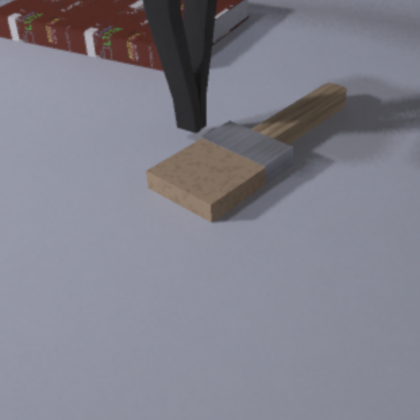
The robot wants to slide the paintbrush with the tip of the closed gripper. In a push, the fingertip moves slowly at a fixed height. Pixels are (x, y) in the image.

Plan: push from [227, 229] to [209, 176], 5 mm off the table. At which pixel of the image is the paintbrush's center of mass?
[252, 147]

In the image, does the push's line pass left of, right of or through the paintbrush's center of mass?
Left of it

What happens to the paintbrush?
It slides, and turns clockwise by about 20° (seen from above).
